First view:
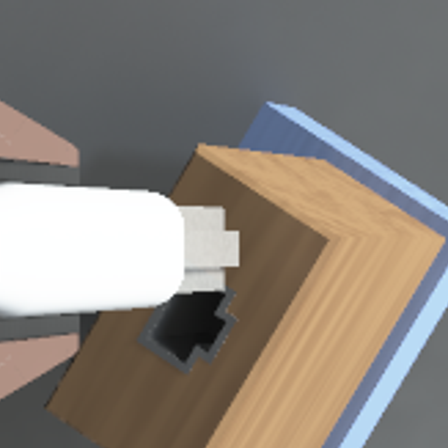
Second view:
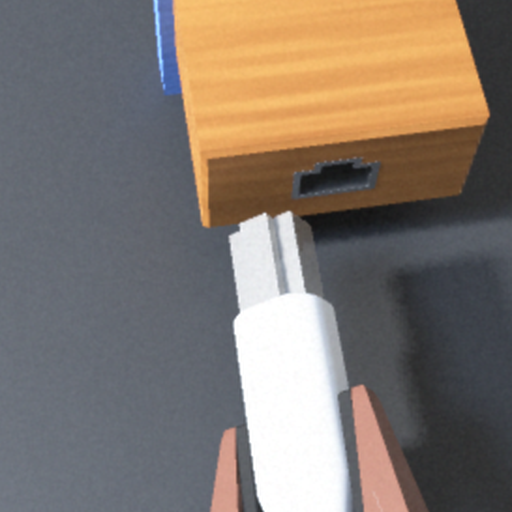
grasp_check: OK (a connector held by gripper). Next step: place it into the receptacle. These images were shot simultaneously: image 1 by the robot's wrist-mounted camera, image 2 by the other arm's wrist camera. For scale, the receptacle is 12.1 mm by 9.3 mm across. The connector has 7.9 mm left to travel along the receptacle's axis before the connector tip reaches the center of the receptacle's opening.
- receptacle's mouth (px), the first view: [186, 316]
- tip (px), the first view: [202, 248]
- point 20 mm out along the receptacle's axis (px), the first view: [96, 324]
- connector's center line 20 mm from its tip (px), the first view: [116, 249]
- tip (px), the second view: [269, 229]
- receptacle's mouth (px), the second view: [335, 180]
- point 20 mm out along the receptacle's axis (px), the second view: [358, 289]
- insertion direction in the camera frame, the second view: [-0.16, -0.86, 0.49]
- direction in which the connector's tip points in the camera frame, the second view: [-0.14, -0.84, 0.52]
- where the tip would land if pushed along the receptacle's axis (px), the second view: [262, 187]
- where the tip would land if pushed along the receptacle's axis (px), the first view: [233, 248]
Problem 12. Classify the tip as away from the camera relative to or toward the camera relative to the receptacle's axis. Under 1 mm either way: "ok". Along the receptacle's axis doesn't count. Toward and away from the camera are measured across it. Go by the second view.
toward
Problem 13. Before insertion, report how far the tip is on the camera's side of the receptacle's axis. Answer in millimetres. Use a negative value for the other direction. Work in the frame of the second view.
+2.8
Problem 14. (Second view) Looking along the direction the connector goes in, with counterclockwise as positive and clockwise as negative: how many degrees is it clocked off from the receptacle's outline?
32°
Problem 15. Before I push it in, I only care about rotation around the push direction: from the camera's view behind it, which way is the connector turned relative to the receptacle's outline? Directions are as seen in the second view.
Counterclockwise
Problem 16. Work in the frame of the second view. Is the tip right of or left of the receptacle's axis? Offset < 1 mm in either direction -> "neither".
left
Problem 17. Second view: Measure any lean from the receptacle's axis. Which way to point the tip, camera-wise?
Toward the camera.
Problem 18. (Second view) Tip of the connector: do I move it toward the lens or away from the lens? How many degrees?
Toward the lens, 2°
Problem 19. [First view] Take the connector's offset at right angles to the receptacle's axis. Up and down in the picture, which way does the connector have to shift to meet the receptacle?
Down
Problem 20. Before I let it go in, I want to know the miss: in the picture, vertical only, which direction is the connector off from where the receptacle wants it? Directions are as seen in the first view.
Up
